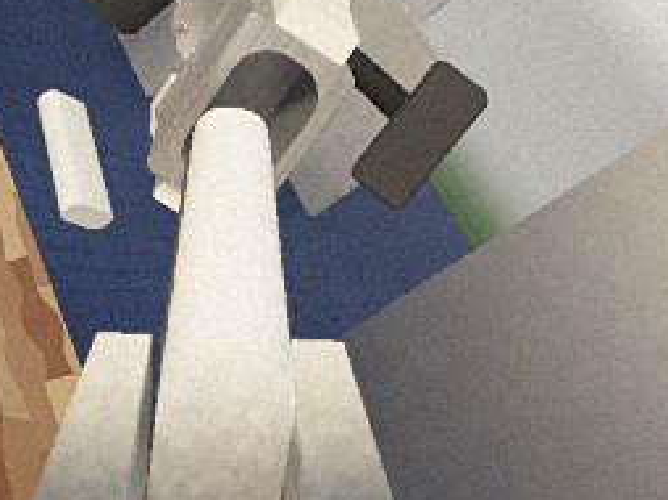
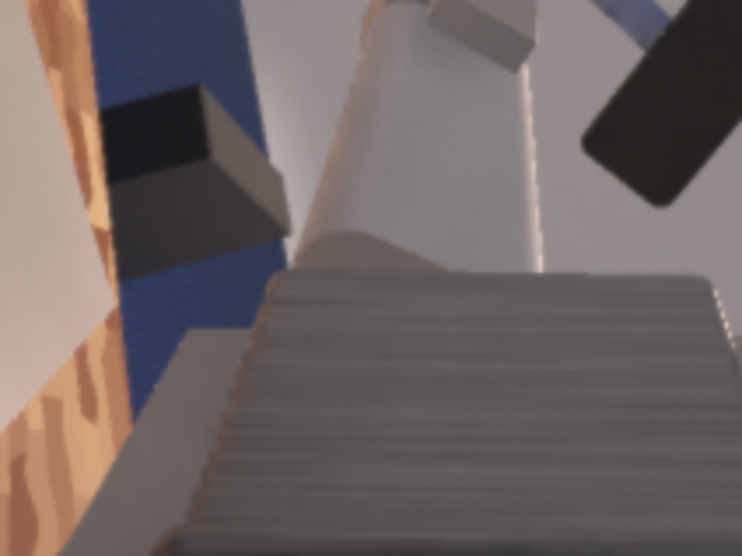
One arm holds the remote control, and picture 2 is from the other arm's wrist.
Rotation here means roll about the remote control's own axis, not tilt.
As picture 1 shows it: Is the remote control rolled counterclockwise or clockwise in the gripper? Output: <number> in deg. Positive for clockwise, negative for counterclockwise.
+4
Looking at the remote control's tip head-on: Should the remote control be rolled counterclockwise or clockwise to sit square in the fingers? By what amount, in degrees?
4° clockwise
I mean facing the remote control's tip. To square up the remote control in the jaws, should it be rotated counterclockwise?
no
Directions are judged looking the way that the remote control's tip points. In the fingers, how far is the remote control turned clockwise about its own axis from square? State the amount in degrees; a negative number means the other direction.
+4
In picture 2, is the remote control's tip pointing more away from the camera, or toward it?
toward
